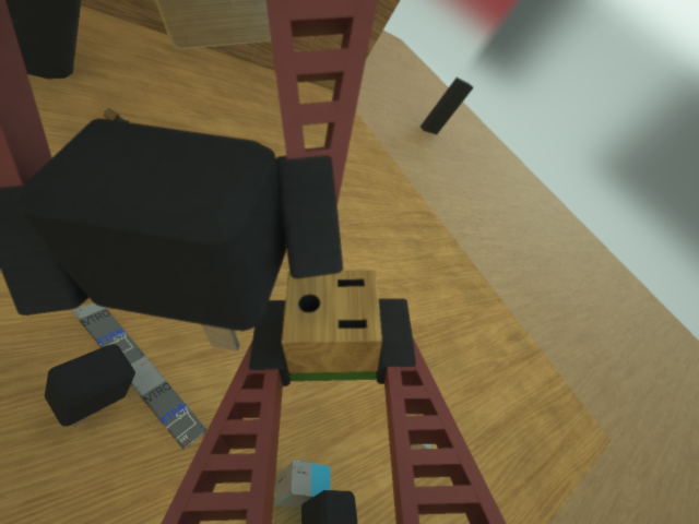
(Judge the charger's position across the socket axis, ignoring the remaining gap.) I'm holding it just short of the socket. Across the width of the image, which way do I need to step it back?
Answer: To the right.
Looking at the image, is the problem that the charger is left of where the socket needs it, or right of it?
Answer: It's left of it.
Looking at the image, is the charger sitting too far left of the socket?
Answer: Yes
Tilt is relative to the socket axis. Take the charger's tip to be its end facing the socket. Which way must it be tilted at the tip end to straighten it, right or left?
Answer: right
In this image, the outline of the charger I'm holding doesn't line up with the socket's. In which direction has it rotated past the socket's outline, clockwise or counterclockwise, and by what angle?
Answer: Clockwise, 11°.
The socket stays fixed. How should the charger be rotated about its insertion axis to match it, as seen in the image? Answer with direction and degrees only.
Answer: counterclockwise 11 degrees
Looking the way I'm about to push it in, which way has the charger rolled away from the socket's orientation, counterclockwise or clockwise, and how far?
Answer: Clockwise, 11°.
